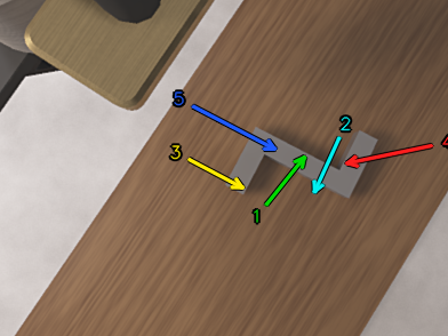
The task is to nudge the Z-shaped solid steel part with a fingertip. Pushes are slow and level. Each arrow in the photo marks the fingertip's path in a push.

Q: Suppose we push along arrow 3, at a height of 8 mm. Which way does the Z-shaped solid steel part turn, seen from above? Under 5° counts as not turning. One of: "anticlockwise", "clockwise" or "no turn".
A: anticlockwise
